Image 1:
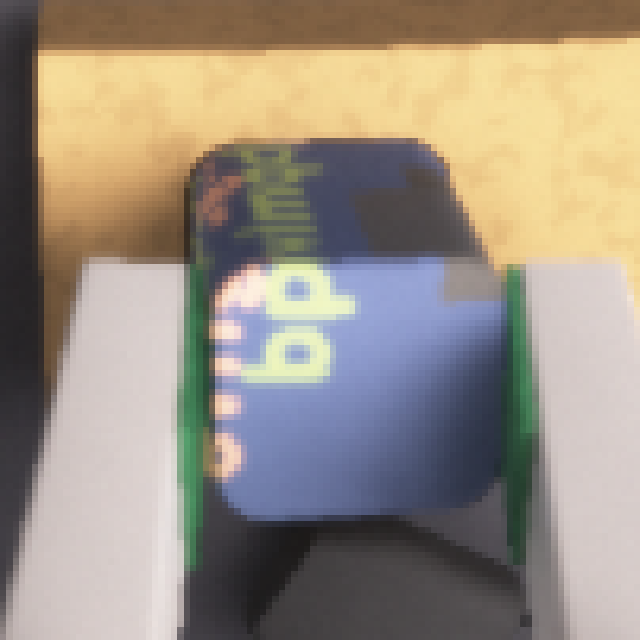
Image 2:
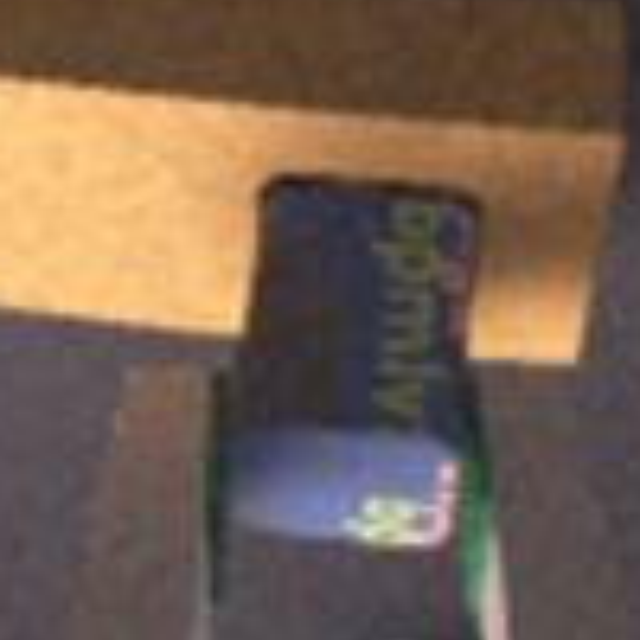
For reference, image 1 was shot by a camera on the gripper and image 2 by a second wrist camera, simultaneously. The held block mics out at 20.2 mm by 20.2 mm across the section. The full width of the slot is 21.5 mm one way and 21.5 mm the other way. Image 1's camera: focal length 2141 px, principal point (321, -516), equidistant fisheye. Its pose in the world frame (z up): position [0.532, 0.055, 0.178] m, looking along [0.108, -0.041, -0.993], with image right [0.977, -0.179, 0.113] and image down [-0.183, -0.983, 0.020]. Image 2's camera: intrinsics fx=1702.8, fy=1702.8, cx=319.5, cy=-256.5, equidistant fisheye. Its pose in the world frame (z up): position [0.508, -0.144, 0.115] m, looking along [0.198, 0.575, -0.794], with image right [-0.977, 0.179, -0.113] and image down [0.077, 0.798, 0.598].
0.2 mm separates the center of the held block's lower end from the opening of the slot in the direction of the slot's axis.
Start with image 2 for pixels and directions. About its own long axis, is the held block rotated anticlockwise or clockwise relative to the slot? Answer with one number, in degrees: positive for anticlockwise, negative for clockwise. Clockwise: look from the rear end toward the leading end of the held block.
0

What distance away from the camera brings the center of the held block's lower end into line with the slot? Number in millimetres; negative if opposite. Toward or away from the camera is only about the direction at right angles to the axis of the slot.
-0.6

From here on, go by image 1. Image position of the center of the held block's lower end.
(318, 255)

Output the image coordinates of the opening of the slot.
(318, 262)

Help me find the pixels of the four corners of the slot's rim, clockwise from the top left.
(183, 142), (453, 134), (447, 373), (185, 383)

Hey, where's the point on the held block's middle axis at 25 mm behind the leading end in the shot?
(359, 385)

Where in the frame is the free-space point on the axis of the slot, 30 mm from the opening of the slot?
(368, 423)

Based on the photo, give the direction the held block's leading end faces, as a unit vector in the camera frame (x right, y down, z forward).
[-0.11, -0.02, 0.99]

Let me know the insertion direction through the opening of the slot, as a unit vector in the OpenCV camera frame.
[-0.11, -0.02, 0.99]

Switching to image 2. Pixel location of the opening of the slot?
(368, 246)

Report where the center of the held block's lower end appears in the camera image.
(368, 251)

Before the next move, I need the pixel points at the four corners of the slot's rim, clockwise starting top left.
(255, 166), (488, 187), (471, 316), (259, 297)

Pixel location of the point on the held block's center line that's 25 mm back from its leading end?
(340, 475)

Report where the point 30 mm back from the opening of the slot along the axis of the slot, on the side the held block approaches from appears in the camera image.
(334, 520)

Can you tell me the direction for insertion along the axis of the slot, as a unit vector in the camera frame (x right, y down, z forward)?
[0.11, -0.60, 0.79]

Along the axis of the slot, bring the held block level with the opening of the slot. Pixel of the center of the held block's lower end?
(368, 249)

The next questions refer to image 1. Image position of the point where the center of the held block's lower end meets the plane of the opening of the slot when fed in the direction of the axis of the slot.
(318, 255)
